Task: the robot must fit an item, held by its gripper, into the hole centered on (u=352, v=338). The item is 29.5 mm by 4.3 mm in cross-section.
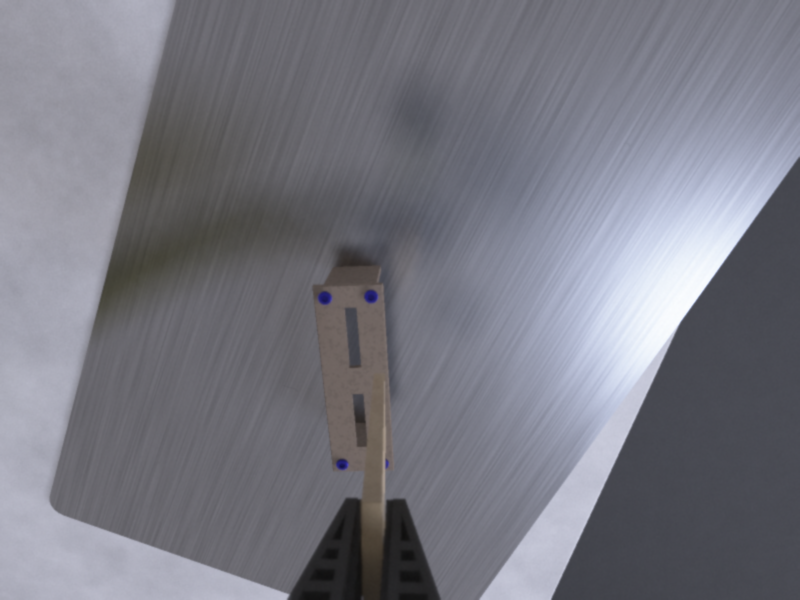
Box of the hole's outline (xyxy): [343, 307, 361, 367]
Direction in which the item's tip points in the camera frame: [-0.02, -0.15, 0.99]

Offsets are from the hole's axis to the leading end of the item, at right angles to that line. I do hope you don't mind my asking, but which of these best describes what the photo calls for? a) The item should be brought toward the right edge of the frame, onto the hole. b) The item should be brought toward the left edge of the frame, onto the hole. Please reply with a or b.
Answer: b

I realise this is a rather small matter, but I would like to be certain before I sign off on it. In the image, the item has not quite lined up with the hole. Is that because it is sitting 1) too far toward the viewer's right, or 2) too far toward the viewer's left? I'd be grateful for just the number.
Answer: 1
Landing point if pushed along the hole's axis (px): [385, 360]

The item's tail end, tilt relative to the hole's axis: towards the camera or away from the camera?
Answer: Towards

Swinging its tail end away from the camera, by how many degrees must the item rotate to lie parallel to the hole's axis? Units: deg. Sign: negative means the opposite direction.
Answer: 12
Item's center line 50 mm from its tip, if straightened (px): [368, 500]
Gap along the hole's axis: 42.1 mm
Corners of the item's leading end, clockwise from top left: [373, 373], [384, 373], [385, 444], [374, 444]

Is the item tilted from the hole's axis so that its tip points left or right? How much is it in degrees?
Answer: Left, 1 deg
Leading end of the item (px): [379, 409]
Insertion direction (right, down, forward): [0.03, -0.35, 0.94]

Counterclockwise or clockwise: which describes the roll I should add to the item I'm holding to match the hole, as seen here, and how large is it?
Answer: Counterclockwise, 2°.

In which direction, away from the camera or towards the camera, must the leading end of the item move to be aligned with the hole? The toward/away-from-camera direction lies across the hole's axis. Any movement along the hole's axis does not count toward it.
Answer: Towards
